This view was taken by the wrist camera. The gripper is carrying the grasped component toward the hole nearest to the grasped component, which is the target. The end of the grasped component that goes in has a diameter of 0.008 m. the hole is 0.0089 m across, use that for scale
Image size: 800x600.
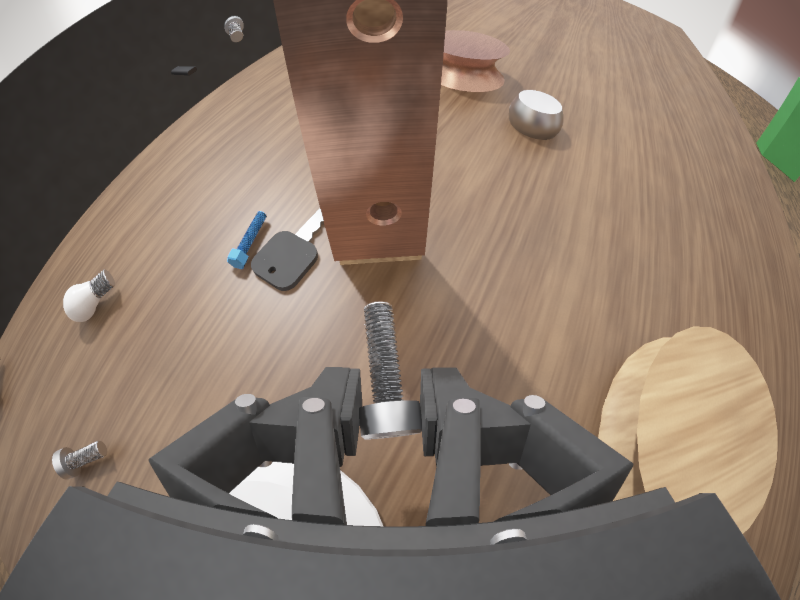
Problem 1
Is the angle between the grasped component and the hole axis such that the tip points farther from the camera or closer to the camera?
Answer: Closer

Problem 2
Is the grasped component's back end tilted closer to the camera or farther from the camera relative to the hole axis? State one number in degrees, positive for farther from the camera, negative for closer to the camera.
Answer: 4

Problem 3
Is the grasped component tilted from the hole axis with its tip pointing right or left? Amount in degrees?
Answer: 3° left

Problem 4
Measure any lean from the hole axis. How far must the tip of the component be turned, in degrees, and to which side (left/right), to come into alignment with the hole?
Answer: 3 degrees, right

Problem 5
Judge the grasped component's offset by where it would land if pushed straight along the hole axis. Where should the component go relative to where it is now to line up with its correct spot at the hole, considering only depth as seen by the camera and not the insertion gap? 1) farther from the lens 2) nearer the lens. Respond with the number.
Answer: 2

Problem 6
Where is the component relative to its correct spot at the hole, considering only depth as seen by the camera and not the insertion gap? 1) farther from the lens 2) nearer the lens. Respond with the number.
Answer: 1

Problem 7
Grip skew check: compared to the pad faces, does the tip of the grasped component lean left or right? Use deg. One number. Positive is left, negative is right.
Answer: 7

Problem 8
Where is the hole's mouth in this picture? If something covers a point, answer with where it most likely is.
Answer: [383, 214]

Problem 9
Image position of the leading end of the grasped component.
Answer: [378, 307]

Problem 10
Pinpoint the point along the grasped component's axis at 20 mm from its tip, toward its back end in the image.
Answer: [386, 380]

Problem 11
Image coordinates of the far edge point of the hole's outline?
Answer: [384, 223]

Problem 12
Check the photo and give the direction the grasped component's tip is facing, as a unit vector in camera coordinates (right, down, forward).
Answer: [-0.12, -0.91, 0.40]

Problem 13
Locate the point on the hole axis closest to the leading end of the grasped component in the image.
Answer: [390, 305]

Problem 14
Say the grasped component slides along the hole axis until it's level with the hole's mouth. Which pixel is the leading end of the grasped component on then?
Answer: [373, 216]
